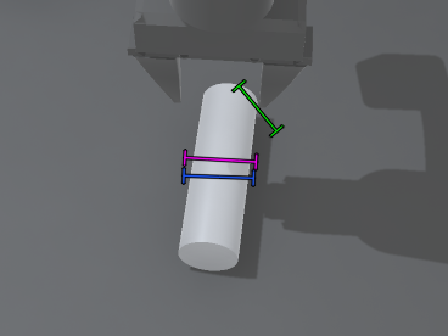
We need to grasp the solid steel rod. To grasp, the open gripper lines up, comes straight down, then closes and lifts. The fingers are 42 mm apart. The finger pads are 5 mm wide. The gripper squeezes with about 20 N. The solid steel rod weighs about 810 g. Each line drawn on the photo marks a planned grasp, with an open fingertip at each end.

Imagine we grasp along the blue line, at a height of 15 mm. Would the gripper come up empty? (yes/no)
no
